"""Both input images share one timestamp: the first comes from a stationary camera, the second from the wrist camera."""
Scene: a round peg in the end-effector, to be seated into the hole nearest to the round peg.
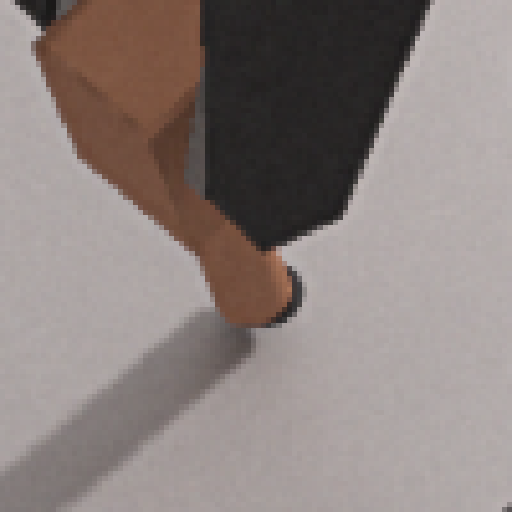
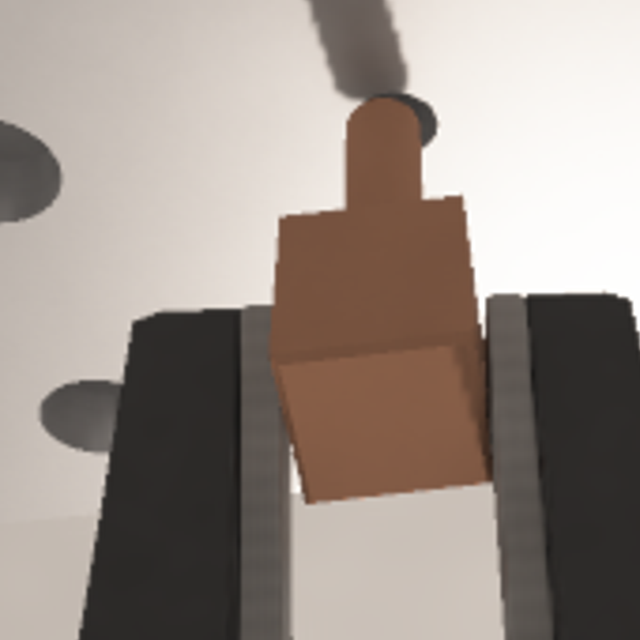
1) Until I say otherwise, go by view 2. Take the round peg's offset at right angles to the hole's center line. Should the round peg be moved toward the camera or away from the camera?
away from the camera
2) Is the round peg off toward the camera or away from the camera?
toward the camera
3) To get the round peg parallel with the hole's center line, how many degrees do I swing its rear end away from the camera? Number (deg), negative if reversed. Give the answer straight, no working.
+13
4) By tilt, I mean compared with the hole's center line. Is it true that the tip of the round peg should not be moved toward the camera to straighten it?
No
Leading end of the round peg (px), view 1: [252, 292]
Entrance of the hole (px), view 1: [258, 292]
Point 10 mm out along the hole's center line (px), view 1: [255, 199]
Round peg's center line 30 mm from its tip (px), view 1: [162, 57]
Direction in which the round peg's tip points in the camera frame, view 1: [0.16, 0.48, 0.86]
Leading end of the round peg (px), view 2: [383, 131]
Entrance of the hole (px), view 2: [394, 125]
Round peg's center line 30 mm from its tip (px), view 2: [385, 390]
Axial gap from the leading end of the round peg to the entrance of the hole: 2 mm
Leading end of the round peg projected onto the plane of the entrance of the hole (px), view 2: [382, 114]
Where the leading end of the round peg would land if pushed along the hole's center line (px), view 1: [252, 308]
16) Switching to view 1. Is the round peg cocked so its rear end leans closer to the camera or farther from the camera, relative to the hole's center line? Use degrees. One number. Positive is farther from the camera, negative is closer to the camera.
-8
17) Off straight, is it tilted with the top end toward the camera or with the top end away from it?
Top toward
